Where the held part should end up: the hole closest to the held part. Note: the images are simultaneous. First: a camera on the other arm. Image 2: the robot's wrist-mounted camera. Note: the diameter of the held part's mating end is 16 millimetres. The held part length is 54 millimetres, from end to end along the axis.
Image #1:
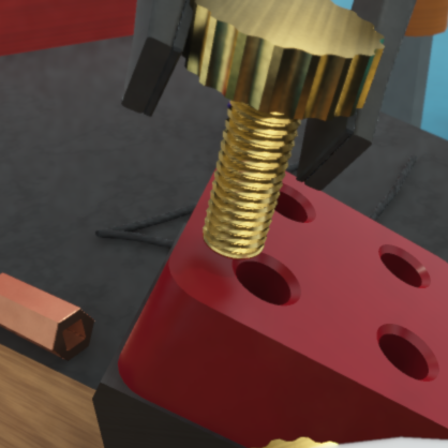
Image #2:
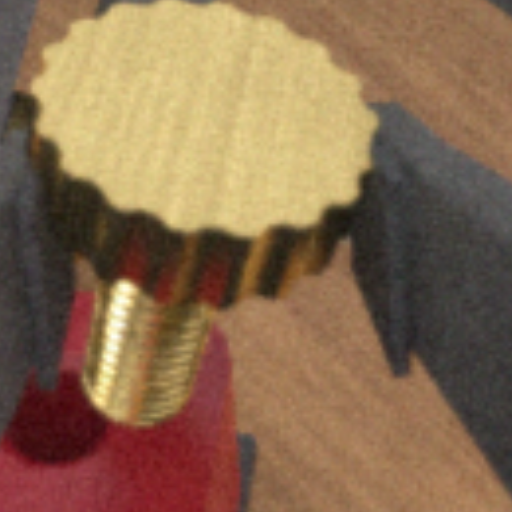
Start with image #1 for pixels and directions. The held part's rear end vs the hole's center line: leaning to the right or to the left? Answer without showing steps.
left
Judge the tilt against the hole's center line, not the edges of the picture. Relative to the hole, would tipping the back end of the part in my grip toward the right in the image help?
Yes
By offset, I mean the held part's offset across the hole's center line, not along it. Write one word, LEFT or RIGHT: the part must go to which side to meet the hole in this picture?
RIGHT
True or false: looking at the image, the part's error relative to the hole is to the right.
False
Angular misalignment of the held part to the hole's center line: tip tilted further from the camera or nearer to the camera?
further
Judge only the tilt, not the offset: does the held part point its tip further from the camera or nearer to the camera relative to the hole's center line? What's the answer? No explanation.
further
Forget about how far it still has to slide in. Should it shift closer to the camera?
No
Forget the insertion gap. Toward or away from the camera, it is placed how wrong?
Too much toward the camera
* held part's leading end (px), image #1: (232,241)
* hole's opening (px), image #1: (267,277)
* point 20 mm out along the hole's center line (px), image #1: (305,219)
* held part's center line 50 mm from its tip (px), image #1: (284,38)
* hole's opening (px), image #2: (54,407)
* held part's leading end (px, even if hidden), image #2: (136,381)
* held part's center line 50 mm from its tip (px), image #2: (197,132)
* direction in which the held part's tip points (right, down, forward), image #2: [-0.07, 0.73, 0.68]
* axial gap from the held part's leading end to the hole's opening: 6 mm
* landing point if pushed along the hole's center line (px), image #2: (140,405)
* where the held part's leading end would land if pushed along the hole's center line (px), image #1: (222,259)
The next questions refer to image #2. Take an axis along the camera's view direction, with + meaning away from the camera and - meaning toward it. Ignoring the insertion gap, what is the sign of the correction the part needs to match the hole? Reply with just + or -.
+
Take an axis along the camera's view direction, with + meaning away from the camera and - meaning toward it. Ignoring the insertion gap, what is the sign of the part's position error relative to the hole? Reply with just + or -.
-
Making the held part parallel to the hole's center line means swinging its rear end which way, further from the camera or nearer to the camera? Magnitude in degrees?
further, 3.1°
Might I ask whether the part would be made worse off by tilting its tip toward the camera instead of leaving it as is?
No
